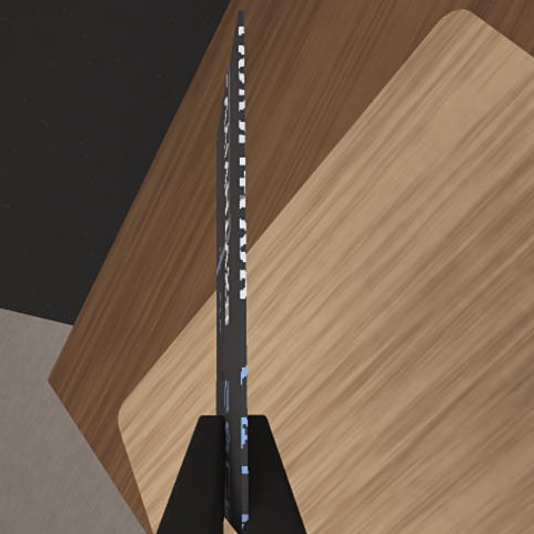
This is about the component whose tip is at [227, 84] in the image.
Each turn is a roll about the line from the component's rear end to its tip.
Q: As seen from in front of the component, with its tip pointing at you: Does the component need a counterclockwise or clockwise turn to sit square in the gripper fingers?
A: Clockwise
